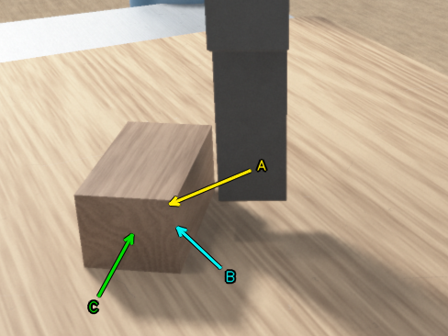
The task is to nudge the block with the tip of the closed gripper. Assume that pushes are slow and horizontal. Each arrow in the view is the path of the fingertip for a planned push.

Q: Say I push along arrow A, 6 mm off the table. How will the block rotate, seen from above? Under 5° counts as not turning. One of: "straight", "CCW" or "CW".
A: CCW
